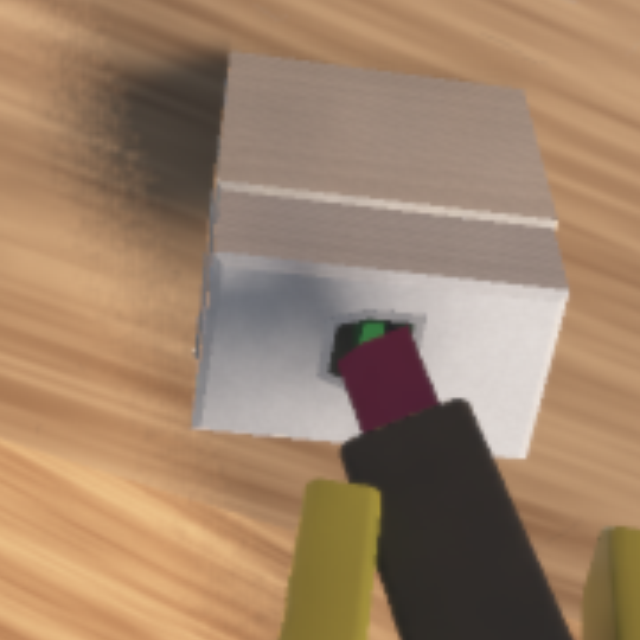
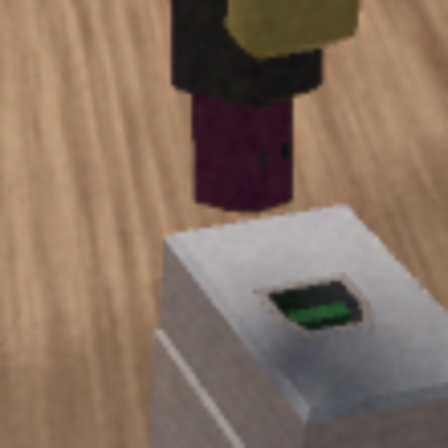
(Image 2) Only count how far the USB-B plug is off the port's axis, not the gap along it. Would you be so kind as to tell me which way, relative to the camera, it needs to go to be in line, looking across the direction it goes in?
Away from the camera
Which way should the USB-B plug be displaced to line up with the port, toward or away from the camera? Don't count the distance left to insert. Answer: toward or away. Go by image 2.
away
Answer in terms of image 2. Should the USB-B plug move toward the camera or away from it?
away
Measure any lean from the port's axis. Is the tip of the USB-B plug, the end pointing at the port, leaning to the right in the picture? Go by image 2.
Yes
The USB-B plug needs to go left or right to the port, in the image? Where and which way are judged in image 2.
Right
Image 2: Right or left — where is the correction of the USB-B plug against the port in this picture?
Right
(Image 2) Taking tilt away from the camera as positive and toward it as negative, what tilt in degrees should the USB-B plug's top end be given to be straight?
-12°
